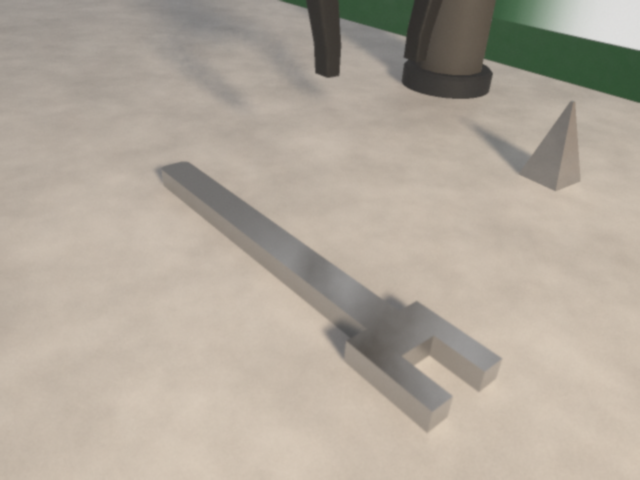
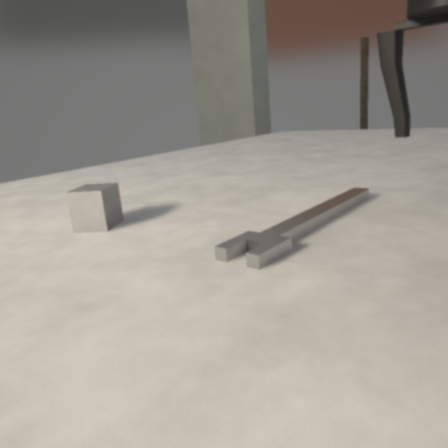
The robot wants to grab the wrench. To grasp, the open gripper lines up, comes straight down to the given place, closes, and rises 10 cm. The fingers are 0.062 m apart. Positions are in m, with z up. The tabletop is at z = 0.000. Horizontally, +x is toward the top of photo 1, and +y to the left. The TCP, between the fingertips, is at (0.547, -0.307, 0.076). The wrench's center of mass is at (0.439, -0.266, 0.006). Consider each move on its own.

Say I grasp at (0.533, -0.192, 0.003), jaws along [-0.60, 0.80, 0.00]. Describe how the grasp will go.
It swings in the fingers, since they grip too far from its center of mass.

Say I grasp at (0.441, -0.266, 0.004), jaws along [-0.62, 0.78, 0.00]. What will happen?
It's held firmly, and lifts cleanly.

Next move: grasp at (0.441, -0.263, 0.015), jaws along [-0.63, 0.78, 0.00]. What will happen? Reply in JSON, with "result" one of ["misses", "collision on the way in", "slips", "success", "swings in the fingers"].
{"result": "misses"}

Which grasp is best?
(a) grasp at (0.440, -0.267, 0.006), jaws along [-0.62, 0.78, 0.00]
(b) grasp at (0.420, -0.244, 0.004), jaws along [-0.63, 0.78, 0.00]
(a)

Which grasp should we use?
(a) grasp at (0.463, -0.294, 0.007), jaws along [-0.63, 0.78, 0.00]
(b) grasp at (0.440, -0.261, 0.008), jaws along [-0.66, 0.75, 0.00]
(b)

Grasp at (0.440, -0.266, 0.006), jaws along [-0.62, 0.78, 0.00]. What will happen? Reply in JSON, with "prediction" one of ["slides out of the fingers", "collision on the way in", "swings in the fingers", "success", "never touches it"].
{"prediction": "success"}

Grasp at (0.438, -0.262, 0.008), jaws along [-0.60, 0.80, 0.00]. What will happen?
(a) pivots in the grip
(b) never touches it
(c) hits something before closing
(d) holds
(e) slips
d

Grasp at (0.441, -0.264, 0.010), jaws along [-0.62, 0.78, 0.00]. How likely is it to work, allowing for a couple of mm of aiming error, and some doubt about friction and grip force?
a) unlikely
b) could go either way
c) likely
b

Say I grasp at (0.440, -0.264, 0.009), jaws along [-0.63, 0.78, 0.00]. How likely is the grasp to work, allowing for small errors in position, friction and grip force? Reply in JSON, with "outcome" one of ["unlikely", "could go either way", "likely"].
{"outcome": "likely"}
